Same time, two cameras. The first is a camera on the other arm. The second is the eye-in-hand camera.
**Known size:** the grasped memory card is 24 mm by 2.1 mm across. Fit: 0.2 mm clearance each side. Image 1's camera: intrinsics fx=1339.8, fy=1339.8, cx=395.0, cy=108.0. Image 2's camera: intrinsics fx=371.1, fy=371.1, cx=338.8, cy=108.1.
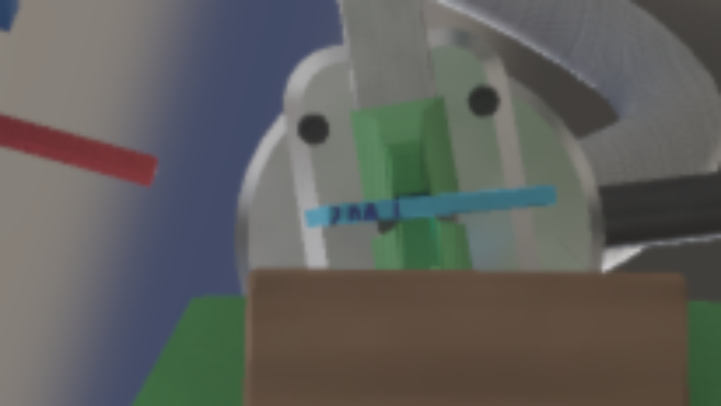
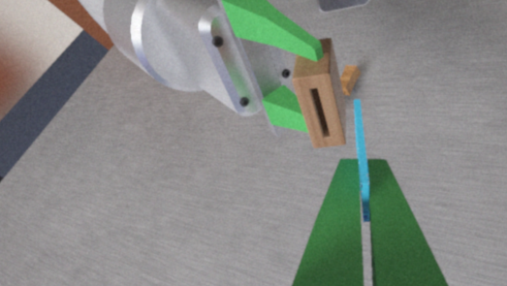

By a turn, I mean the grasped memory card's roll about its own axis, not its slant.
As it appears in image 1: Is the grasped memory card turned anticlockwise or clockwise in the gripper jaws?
Clockwise
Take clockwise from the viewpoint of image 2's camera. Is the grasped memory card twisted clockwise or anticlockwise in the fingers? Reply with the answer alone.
Anticlockwise
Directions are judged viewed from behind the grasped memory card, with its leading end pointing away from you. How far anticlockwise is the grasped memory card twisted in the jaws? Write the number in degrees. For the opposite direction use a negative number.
+4
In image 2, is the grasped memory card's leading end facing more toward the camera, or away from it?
Away
